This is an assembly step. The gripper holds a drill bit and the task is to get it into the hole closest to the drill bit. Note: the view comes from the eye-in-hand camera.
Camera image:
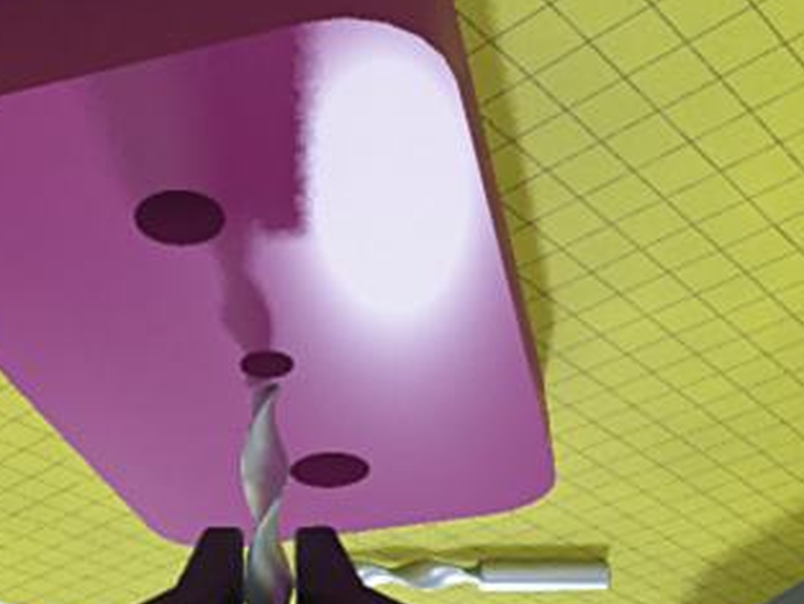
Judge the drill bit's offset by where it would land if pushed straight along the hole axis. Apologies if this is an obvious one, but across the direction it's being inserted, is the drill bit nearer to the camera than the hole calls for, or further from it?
further
